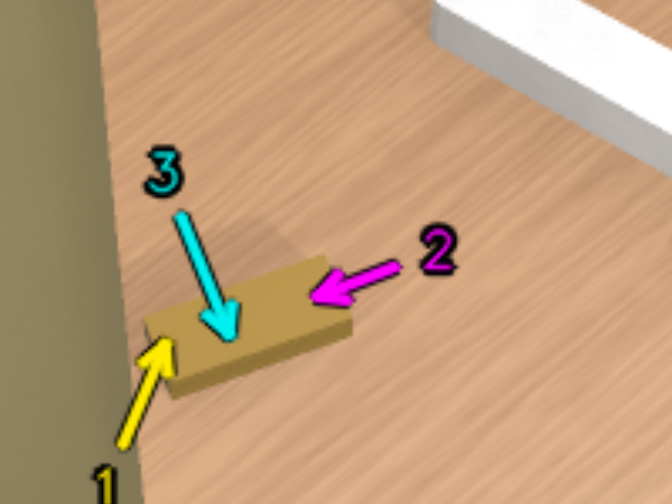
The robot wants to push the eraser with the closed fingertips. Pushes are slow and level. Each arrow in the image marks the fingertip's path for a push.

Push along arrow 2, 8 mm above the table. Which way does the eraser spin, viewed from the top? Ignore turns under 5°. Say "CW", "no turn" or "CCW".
no turn
